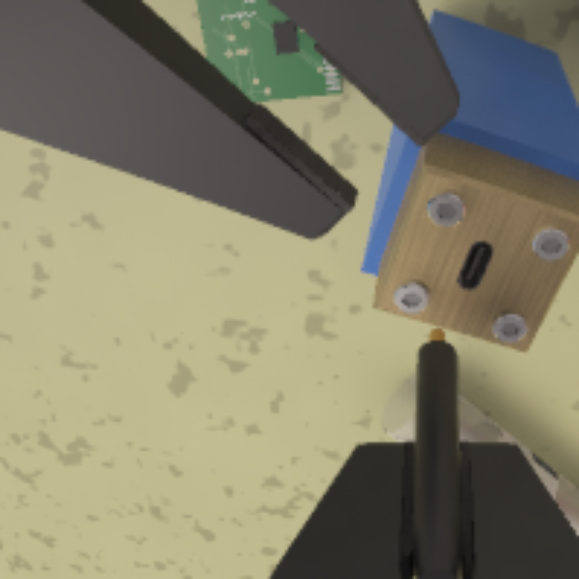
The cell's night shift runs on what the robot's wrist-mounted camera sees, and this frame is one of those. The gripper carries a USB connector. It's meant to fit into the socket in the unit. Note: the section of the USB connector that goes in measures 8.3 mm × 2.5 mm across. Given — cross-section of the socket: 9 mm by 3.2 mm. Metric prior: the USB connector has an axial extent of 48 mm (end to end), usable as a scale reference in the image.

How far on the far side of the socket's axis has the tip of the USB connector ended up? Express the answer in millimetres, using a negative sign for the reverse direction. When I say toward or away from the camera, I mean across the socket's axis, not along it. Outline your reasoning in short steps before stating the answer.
Tip at (437, 347), socket at (475, 265)
Gap along the axis ≈ 6.4 mm
Pushed straight in, it lands at (438, 324)
Its miss has a component of 59.7 px to the far side
Scale that way ≈ 4.98 px/mm
Offset = 59.7 / 4.98 = 12.0 mm
Final answer: 12.0
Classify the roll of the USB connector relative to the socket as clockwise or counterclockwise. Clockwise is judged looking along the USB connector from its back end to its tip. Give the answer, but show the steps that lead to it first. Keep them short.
Across its tip, its midline runs from (429, 347) to (444, 347)
Matched to the socket, that would run from (430, 345) to (444, 348)
So it's rolled about 19° counterclockwise
Final answer: counterclockwise
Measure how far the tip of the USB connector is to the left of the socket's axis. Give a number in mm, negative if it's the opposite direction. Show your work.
Tip at (437, 347), socket at (475, 265)
Gap along the axis ≈ 6.4 mm
Pushed straight in, it lands at (438, 324)
Its miss has a component of 35.8 px left
Scale that way ≈ 5.96 px/mm
Offset = 35.8 / 5.96 = 6.0 mm
Final answer: 6.0
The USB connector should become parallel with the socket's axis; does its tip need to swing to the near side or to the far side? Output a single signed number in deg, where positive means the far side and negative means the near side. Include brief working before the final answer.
If it were straight, the USB connector would be seen about 37° from end-on
It's seen about 39° from end-on
Its back end leans 39 - 37 = 2° to the far side, so its tip points to the near side
Final answer: 2
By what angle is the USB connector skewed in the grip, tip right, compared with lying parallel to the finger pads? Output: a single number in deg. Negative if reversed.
0
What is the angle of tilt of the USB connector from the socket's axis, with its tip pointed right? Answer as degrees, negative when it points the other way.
-2
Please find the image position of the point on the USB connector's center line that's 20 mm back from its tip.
(437, 432)
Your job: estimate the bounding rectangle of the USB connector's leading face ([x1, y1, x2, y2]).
[429, 327, 444, 365]
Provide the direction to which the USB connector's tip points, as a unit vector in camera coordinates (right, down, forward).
[0.00, -0.68, 0.73]
